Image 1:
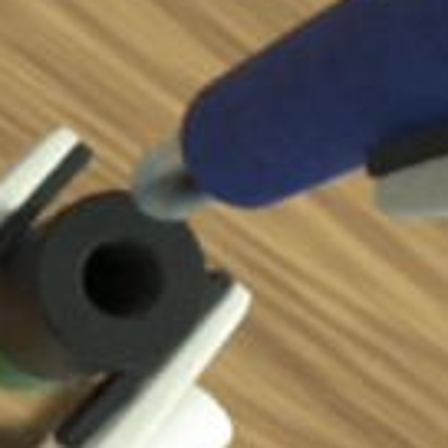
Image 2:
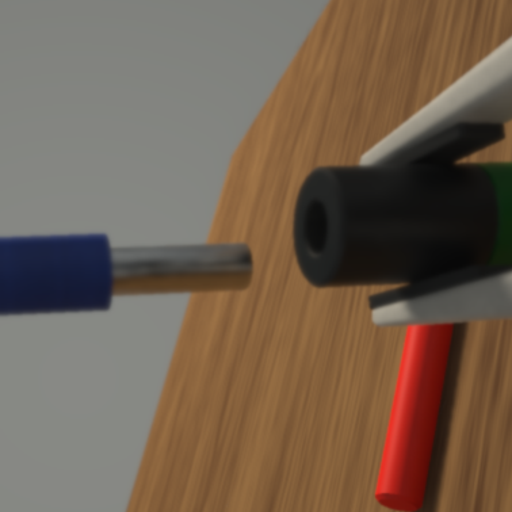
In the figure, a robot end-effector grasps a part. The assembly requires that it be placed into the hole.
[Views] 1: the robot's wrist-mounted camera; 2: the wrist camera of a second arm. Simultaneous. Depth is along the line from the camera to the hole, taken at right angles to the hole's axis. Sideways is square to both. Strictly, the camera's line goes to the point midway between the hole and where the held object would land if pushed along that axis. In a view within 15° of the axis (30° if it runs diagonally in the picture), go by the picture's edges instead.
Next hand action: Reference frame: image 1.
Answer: Move the part 4.4 mm down in the image and 3.5 mm closer to the camera. Then slide it straight in.
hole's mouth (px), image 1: [121, 277]
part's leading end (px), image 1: [166, 182]
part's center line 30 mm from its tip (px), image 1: [353, 84]
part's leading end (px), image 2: [244, 266]
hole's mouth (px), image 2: [315, 227]
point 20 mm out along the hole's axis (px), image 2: [122, 234]
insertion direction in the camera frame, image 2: [0.99, -0.06, 0.13]
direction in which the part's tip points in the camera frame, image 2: [0.99, -0.06, 0.13]
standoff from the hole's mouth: 6.0 mm
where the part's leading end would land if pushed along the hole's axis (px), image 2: [298, 264]
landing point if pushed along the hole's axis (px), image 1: [139, 197]
